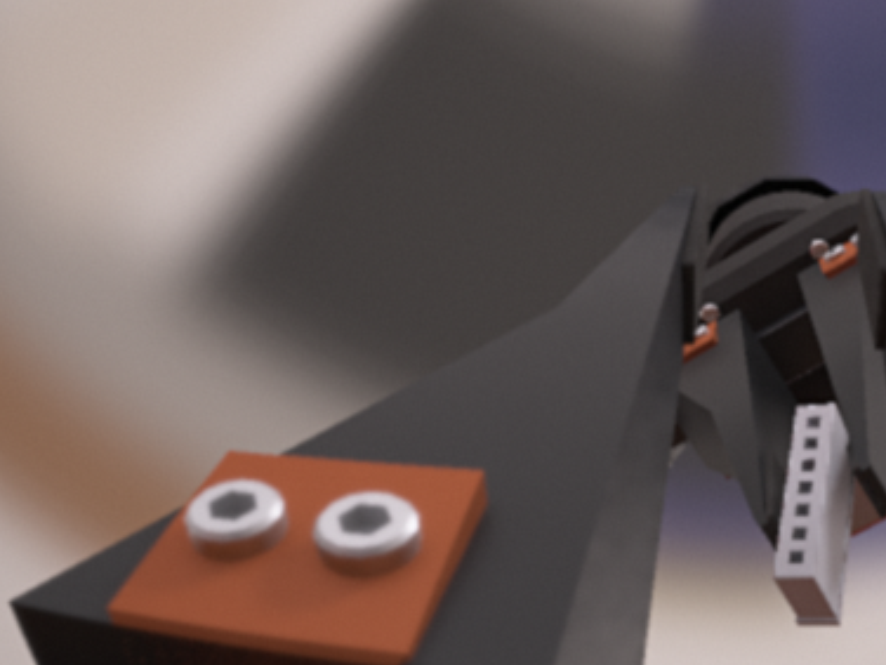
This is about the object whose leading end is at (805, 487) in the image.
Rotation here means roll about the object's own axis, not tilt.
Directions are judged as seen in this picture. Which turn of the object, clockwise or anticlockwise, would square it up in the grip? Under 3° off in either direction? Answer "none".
Anticlockwise
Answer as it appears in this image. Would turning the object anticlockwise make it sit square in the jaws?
Yes
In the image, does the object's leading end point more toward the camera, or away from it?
Toward
